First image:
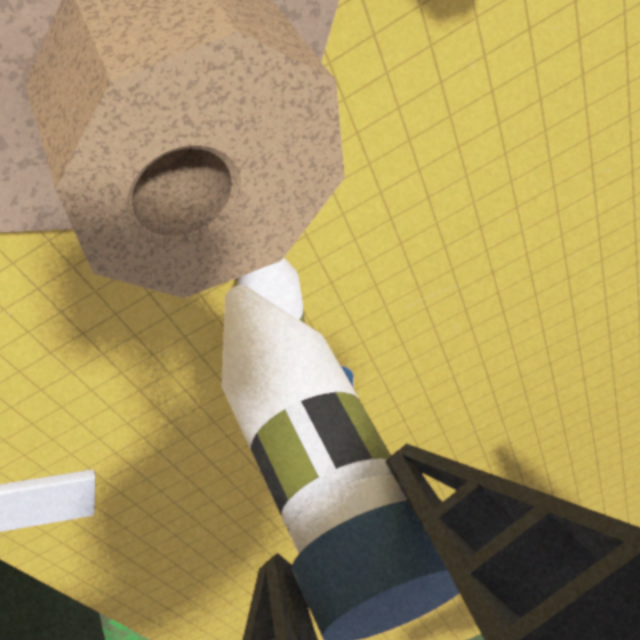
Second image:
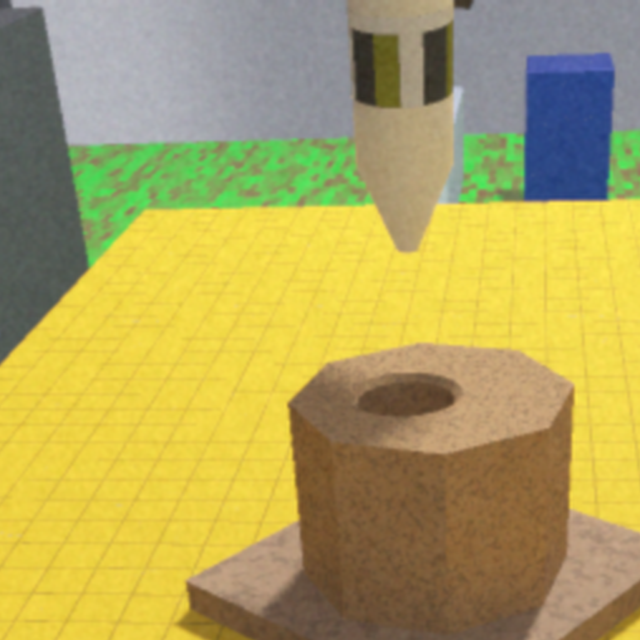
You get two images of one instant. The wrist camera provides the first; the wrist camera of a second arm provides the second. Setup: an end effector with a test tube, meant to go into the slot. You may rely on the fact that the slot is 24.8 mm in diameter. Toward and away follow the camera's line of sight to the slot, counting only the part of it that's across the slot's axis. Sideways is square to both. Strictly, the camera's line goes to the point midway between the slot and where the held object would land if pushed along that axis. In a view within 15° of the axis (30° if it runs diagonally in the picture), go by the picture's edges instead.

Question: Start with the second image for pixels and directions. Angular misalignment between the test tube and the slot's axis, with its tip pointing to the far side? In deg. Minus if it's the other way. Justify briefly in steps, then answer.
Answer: If it were straight, the test tube would be seen about 74° from end-on
It's seen about 67° from end-on
Its tail end leans 74 - 67 = 7° to the near side, so its tip points to the far side
Answer: 7
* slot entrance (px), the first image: [184, 198]
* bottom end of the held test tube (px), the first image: [237, 294]
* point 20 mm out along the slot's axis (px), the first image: [208, 251]
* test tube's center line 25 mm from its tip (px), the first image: [285, 387]
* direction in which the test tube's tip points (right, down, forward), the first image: [-0.30, -0.78, 0.55]
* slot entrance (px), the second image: [405, 393]
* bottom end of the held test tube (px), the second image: [407, 248]
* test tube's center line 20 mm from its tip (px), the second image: [404, 160]
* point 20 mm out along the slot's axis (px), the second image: [402, 314]
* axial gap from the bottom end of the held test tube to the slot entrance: 35.8 mm
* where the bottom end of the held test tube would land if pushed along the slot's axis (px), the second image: [412, 393]
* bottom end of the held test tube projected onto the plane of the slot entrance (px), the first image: [190, 195]
